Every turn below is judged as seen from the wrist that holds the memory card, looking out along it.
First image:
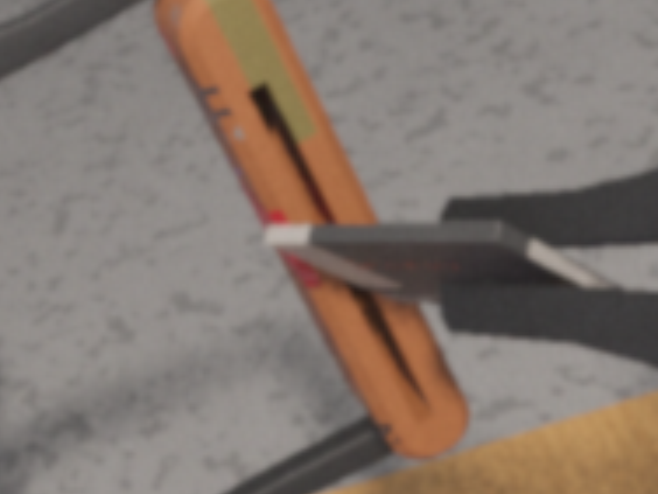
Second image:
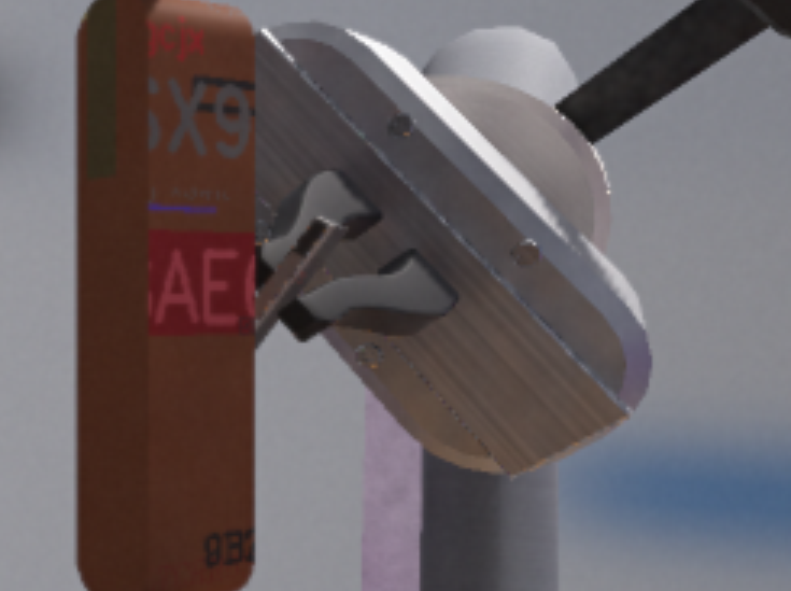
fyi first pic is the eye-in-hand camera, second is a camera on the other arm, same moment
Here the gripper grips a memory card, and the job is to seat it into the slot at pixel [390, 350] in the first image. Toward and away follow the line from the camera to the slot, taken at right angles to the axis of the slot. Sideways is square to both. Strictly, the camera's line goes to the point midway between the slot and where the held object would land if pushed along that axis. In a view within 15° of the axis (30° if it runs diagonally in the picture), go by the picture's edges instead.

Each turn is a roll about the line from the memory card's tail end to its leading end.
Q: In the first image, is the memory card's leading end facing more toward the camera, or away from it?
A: away

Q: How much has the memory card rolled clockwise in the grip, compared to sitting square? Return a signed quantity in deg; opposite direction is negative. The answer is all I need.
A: 17
